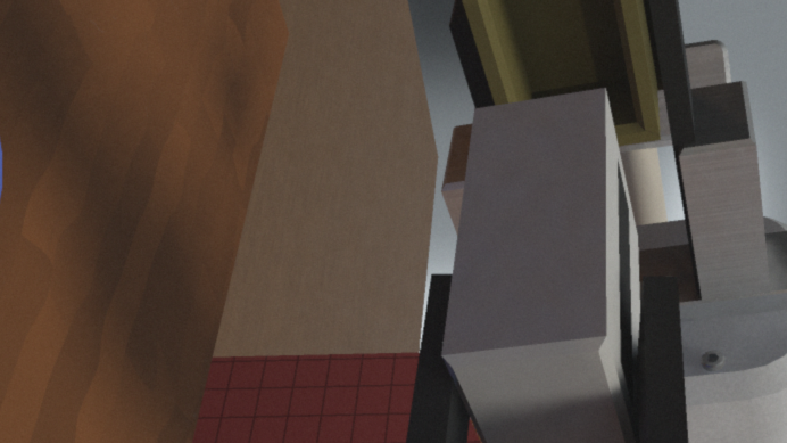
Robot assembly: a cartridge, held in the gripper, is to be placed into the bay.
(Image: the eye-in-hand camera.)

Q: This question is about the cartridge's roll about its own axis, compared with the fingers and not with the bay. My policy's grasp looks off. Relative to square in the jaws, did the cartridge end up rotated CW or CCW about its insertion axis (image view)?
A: CCW
